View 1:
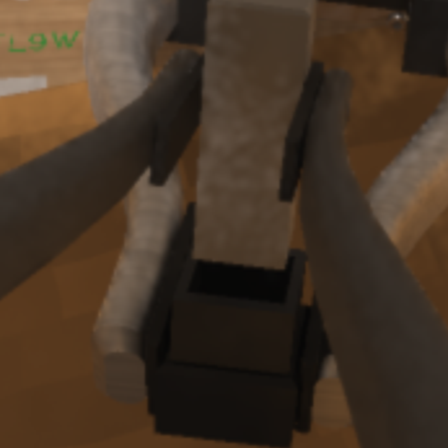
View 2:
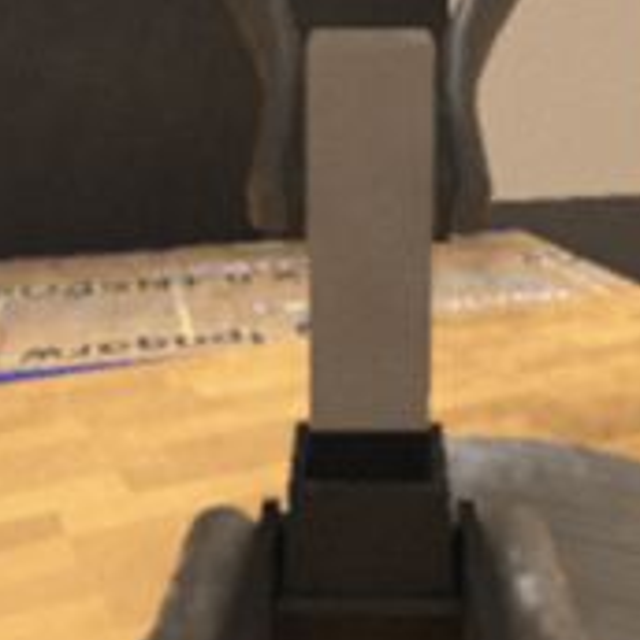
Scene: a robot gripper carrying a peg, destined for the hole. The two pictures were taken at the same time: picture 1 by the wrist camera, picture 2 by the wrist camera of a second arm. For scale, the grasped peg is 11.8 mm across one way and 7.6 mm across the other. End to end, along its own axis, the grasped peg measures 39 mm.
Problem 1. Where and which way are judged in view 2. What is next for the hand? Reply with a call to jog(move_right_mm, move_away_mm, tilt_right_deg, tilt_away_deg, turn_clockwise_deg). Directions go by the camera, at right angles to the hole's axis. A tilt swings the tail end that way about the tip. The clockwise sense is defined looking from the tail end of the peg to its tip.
jog(-0.1, 0.1, 0, 0, 0)
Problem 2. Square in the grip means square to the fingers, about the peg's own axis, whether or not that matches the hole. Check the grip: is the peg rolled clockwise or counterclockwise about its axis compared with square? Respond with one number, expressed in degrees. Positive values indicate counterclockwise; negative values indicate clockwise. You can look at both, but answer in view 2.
0
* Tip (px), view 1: [244, 246]
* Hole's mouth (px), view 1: [242, 273]
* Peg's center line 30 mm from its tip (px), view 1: [259, 55]
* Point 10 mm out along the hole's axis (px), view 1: [247, 215]
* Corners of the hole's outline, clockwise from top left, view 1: [202, 245], [295, 256], [285, 304], [186, 292]
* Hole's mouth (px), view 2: [368, 454]
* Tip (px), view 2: [369, 411]
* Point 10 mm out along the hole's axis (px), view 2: [369, 363]
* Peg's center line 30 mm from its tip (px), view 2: [370, 126]
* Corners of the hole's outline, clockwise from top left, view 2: [308, 428], [429, 429], [434, 482], [302, 481]
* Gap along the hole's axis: 4.7 mm
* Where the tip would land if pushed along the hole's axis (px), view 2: [369, 454]
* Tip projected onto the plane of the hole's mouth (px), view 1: [242, 273]
